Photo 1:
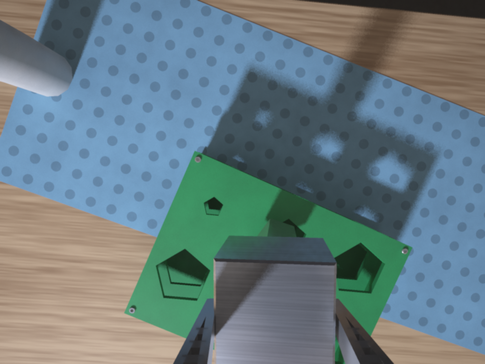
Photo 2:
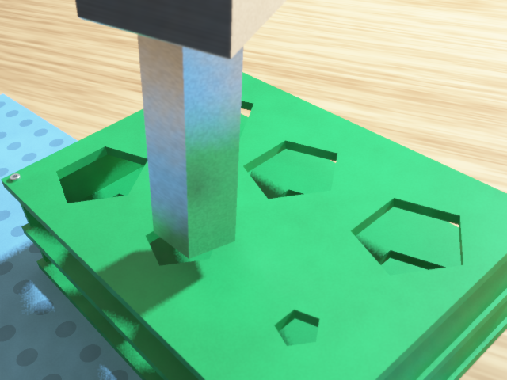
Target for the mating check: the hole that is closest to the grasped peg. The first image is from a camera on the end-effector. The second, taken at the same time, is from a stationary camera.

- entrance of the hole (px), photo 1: (286,238)

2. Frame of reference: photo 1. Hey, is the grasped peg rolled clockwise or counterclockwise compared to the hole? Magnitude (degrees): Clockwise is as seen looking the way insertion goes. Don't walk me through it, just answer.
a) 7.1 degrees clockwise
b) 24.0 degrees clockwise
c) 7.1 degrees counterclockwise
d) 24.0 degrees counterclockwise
d

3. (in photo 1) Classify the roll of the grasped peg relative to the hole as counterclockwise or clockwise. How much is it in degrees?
counterclockwise, 24.0 degrees
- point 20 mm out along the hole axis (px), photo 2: (176,203)
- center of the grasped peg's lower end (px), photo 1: (276,238)
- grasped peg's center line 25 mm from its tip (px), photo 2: (195,180)
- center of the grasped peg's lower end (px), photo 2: (196,227)
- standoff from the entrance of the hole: 13 mm
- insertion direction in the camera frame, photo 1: [-0.03, -0.06, 1.00]

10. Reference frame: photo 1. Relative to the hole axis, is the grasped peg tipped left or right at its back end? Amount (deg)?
left, 8.5 degrees

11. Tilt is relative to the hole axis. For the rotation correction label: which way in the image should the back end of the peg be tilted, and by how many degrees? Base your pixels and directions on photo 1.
Right, 8.5°
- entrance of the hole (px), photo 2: (183,238)

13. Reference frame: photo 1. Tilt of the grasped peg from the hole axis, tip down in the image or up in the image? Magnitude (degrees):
up, 0.4 degrees

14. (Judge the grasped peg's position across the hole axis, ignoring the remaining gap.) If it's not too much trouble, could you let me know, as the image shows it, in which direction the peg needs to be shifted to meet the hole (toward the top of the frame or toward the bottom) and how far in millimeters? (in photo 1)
Toward the bottom of the frame, 4 mm

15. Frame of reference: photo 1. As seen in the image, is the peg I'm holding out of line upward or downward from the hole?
upward
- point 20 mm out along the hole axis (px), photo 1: (290,244)
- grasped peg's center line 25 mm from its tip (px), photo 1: (276,246)
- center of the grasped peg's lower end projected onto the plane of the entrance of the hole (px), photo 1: (274,234)
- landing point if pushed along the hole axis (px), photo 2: (201,249)
